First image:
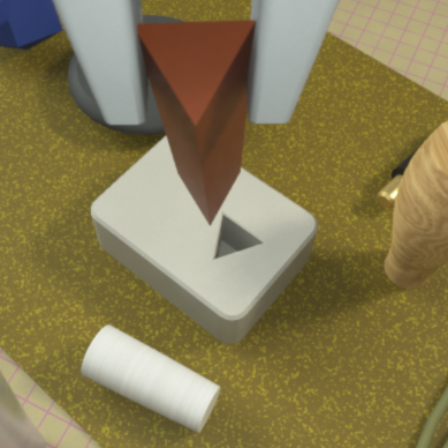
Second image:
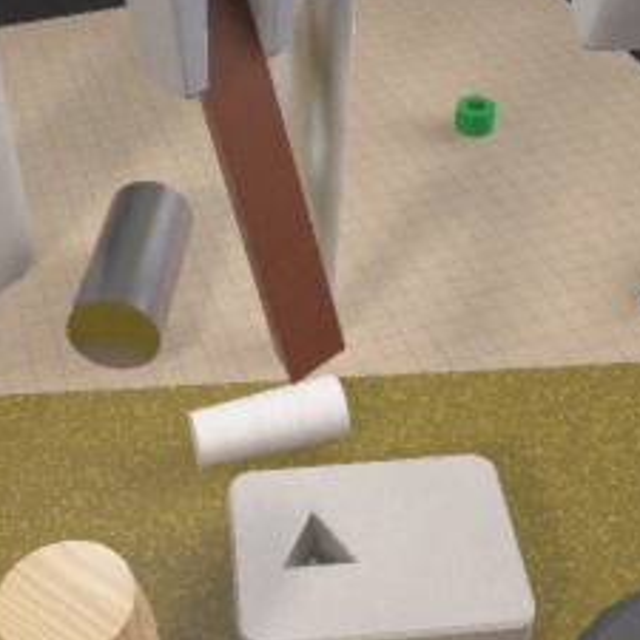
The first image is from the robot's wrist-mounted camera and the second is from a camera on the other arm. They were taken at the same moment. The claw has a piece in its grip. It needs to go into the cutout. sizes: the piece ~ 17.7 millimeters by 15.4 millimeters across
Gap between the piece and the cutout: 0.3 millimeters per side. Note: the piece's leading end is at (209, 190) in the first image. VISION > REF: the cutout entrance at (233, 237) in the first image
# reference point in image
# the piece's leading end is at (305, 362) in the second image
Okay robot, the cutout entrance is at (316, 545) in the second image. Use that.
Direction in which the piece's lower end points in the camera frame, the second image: [0.25, 0.90, 0.35]
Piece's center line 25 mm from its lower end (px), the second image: (277, 267)
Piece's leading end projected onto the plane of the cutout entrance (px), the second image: (306, 495)
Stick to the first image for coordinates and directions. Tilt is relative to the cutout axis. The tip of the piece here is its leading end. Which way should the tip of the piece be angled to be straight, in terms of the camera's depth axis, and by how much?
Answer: Toward the camera, 22°
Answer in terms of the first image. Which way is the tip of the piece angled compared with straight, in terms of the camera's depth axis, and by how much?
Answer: Away from the camera, 22°
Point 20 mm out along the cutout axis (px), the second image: (316, 494)
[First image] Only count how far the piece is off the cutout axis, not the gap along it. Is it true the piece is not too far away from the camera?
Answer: Yes
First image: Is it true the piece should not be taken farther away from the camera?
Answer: No
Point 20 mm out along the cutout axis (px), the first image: (236, 207)
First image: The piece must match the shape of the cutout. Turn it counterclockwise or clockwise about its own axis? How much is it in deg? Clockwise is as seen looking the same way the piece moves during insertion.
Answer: 40° clockwise
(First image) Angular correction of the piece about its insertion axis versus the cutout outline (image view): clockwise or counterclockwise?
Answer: clockwise
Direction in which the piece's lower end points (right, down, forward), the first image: [0.03, 0.15, 0.99]
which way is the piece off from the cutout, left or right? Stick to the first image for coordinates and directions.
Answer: left
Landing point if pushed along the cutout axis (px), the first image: (207, 269)
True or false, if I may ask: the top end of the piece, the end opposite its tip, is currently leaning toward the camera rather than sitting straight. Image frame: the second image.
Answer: False
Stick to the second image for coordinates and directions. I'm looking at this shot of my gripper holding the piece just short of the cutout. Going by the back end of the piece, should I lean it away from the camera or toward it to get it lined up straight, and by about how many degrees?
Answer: Toward the camera, 17°
